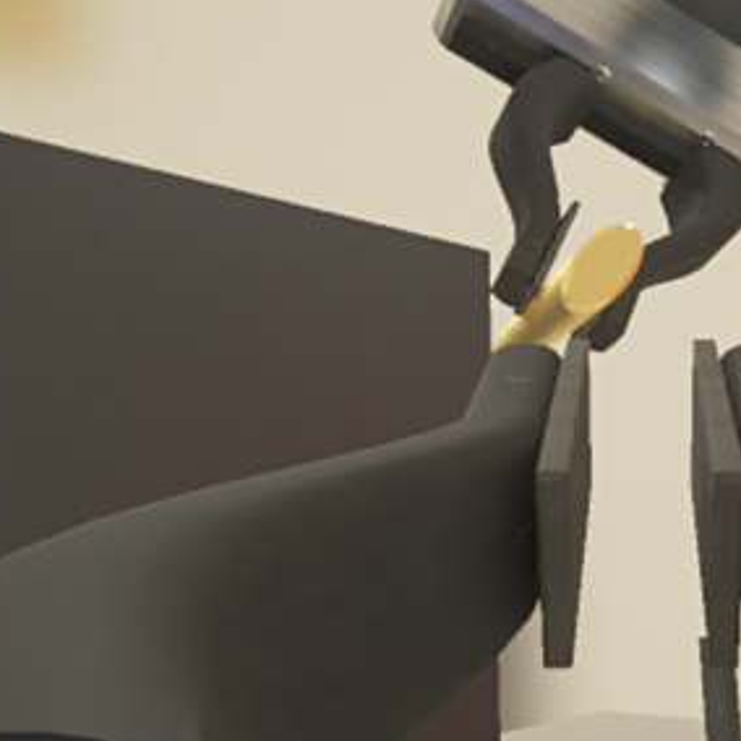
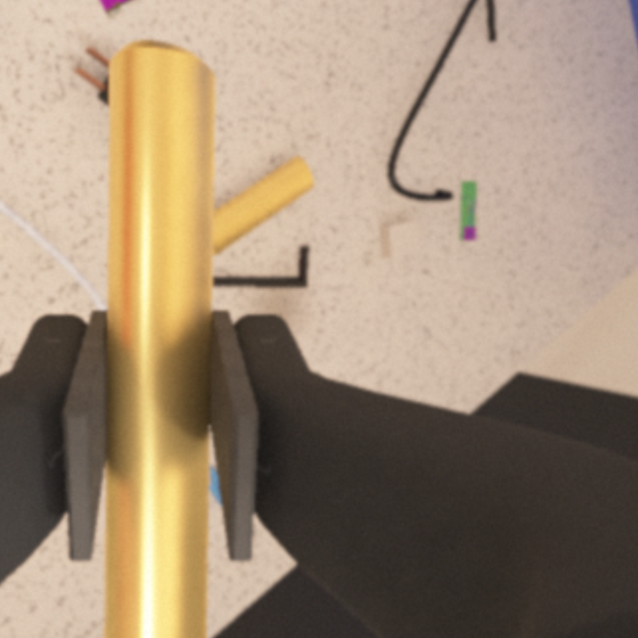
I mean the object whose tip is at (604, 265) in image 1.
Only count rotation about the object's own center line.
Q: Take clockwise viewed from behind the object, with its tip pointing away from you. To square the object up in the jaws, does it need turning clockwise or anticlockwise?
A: Clockwise

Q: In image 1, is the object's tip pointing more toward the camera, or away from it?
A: Toward

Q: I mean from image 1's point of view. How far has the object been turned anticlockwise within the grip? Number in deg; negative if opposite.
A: -14

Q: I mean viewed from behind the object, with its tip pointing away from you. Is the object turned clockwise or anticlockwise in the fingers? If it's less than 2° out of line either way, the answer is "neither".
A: Anticlockwise

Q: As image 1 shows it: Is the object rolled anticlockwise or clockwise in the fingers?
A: Clockwise
